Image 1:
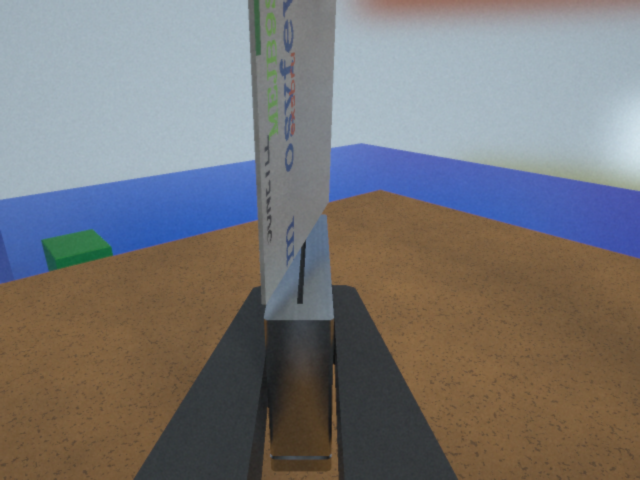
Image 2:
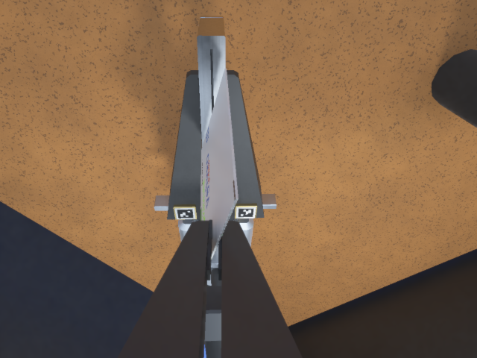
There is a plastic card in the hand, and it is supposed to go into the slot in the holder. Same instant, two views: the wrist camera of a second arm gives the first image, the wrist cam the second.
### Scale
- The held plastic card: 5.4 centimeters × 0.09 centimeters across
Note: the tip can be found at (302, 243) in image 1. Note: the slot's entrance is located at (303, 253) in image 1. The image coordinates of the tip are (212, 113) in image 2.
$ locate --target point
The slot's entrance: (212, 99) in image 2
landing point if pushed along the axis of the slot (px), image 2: (212, 109)

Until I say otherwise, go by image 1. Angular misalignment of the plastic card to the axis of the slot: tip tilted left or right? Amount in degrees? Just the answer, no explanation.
left, 1 degree

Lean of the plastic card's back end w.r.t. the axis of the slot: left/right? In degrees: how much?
right, 1 degree
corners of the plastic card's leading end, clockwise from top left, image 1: (324, 203), (327, 204), (268, 301), (264, 300)
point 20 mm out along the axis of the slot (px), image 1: (302, 179)
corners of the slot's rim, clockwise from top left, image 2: (210, 51), (212, 51), (214, 140), (212, 140)
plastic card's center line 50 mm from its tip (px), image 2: (214, 177)

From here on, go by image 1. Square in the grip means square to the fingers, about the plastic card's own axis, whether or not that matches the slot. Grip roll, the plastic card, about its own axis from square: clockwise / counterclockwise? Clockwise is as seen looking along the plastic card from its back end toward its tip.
clockwise

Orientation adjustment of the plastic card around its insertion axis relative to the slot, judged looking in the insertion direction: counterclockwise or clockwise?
counterclockwise

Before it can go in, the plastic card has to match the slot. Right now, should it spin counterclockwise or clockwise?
counterclockwise
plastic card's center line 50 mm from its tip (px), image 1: (303, 21)
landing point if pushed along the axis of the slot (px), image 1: (302, 262)

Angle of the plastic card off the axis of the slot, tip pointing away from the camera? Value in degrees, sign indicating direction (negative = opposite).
7

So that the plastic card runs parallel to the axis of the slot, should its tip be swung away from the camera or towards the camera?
towards
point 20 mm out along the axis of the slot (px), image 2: (212, 117)

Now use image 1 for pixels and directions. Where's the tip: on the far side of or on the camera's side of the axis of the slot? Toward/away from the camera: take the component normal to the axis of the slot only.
camera's side

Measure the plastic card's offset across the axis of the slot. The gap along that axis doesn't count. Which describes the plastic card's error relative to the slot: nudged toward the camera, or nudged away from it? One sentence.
It's nudged toward the camera.
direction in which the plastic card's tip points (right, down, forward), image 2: [-0.06, -0.71, 0.70]

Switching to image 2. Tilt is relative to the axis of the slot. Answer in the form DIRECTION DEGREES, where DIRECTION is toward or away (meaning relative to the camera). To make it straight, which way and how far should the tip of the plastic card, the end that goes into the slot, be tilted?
away 7

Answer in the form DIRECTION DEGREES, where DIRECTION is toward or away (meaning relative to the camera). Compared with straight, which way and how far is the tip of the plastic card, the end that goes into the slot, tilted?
toward 7

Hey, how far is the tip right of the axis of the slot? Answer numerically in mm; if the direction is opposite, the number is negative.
0.1
